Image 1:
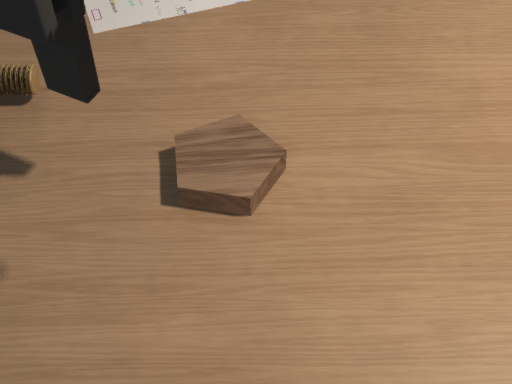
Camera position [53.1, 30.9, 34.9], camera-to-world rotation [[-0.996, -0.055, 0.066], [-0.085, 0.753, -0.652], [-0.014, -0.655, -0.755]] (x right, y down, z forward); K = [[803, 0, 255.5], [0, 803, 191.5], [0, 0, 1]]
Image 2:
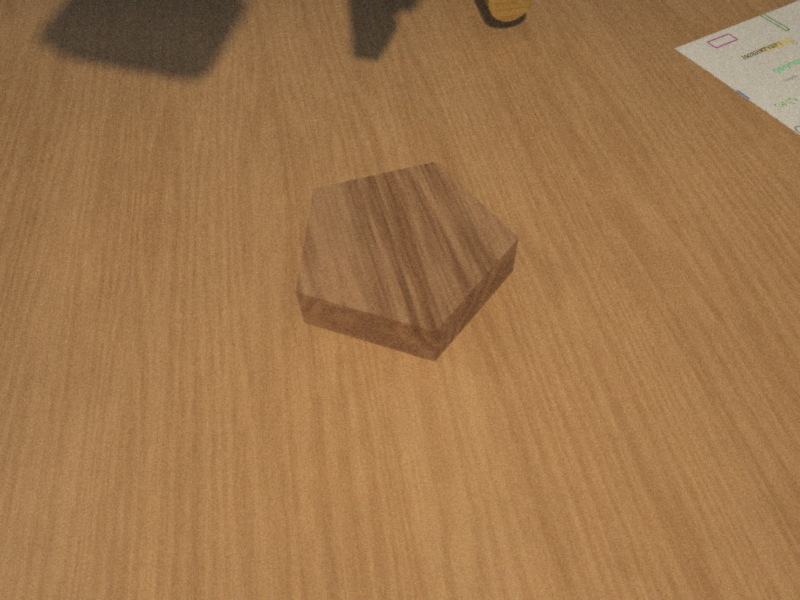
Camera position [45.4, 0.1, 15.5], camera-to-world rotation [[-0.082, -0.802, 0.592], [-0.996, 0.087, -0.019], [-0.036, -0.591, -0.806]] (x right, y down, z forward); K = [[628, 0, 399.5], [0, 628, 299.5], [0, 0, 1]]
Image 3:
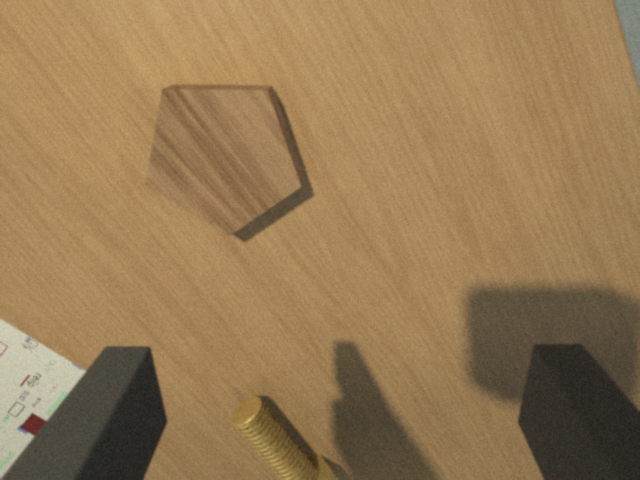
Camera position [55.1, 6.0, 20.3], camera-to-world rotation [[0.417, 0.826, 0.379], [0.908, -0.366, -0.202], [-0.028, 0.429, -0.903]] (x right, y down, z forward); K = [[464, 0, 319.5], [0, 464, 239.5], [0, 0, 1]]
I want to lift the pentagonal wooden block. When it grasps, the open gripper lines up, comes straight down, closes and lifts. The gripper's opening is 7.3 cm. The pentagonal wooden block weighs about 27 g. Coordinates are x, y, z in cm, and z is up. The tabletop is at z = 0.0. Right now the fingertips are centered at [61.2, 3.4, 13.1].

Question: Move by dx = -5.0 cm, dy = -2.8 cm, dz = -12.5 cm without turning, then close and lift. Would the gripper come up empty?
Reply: No

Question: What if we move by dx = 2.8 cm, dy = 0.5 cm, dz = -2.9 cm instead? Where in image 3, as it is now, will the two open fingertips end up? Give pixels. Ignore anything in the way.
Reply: [265, 379] and [529, 378]

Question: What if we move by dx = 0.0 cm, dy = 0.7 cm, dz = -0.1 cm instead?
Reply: [192, 370] and [559, 369]

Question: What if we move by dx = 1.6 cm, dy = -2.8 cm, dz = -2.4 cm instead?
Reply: [135, 396] and [401, 396]

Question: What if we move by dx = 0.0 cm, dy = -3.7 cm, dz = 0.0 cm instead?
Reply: [16, 438] and [349, 438]

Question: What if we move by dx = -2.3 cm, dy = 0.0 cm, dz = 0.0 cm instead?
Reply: [90, 297] and [492, 293]

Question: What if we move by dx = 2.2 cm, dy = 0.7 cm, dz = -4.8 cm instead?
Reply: [268, 319] and [507, 317]
